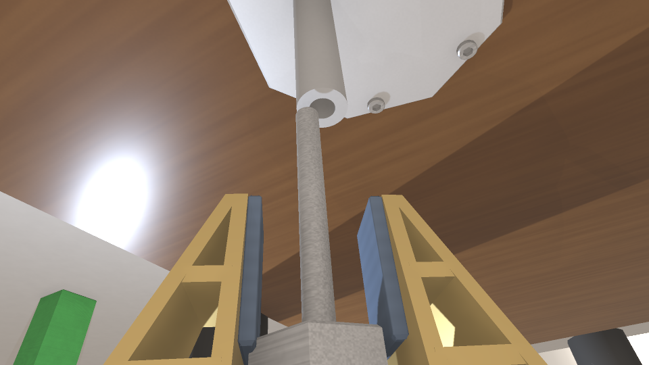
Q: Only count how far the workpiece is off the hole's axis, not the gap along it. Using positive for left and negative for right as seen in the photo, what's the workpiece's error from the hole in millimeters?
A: +3.3 mm

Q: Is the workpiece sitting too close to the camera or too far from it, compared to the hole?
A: Too close

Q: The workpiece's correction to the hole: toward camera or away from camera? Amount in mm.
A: Away from camera, 1.0 mm.

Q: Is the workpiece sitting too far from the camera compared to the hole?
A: No
